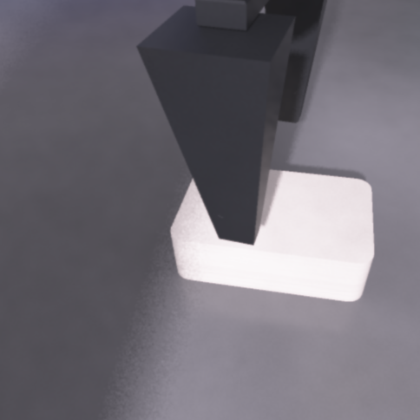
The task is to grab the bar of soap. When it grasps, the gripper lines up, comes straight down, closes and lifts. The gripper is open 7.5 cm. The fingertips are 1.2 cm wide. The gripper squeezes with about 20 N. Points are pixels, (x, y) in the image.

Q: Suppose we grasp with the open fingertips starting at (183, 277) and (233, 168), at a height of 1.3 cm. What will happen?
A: It's held firmly, and lifts cleanly.
